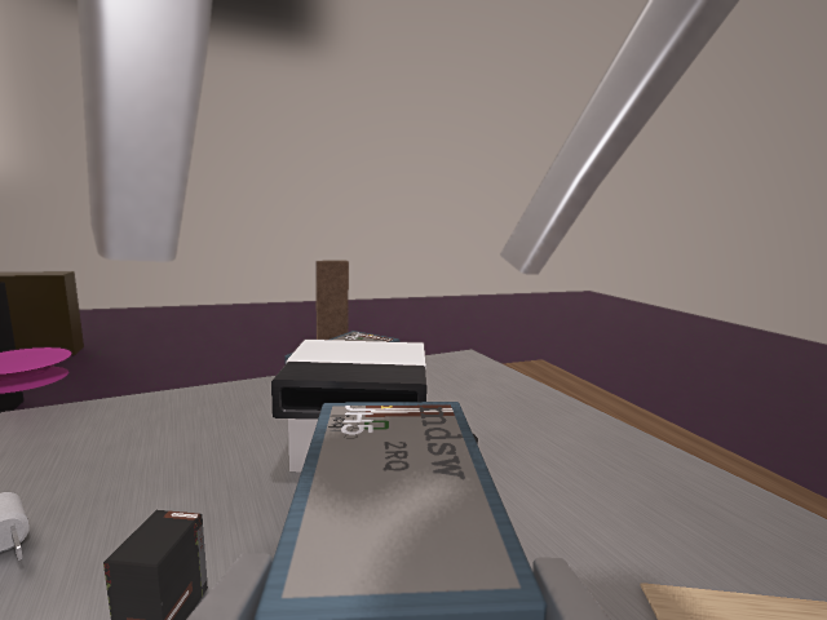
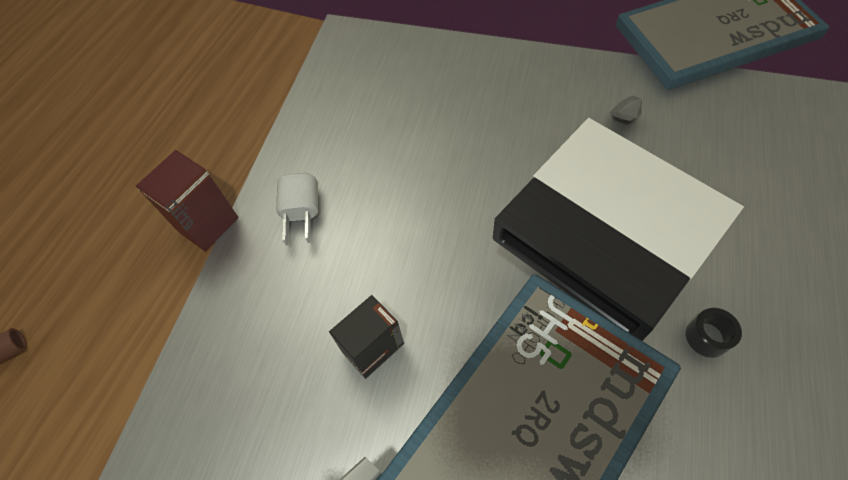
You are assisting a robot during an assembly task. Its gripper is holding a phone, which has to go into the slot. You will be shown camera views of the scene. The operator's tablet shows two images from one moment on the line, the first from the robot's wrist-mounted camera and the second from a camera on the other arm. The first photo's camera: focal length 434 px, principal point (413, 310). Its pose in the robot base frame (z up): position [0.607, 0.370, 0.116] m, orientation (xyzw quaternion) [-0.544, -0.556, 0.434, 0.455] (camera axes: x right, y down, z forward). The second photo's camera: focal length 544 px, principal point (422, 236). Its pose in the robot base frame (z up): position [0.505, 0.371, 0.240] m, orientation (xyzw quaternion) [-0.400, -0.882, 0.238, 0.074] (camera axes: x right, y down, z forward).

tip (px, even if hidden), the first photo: (391, 411)
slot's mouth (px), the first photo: (349, 401)
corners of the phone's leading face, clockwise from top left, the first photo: (325, 404), (457, 402), (456, 418), (325, 419)
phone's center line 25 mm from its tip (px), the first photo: (393, 435)
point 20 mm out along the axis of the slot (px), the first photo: (343, 419)
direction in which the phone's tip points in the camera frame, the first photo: [-0.07, -0.20, 0.98]
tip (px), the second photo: (601, 320)
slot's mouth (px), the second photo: (565, 279)
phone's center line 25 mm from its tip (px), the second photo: (570, 368)
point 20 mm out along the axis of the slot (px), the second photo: (537, 313)
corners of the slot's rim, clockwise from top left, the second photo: (502, 227), (640, 325), (632, 334), (500, 240)
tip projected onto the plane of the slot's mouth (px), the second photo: (607, 313)
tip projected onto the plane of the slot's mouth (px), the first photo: (392, 407)
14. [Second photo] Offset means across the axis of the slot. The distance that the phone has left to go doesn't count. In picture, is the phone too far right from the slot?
Yes
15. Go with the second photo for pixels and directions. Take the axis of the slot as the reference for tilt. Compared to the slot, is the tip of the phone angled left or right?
Left.
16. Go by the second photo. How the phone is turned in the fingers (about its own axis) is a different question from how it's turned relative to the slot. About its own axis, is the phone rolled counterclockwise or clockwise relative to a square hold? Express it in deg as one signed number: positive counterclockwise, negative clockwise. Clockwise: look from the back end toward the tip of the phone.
0.0
